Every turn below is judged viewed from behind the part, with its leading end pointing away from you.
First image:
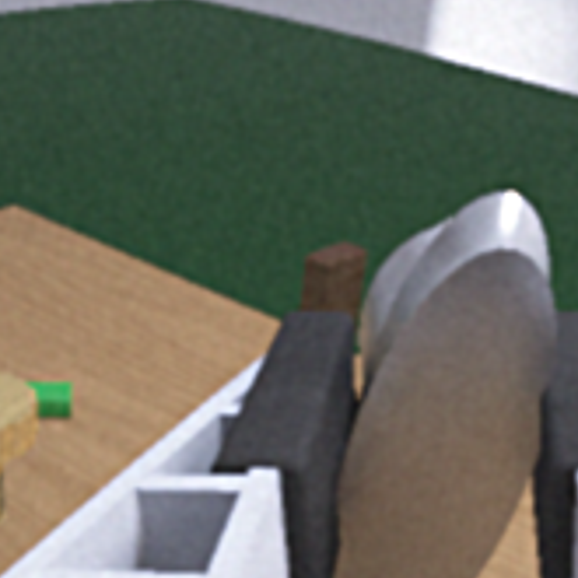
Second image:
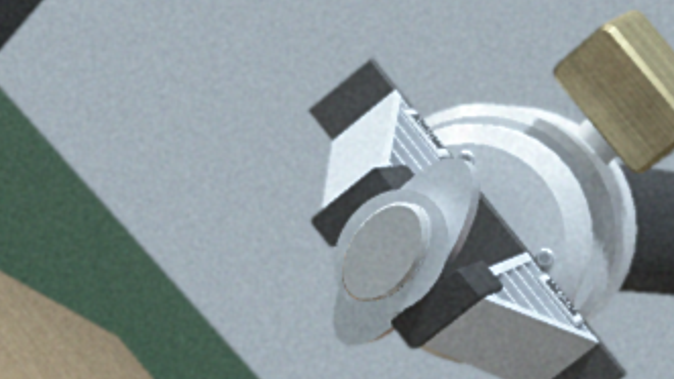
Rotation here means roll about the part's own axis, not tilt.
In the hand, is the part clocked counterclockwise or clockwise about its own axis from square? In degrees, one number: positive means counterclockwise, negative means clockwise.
-18

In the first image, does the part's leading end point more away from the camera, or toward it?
Away
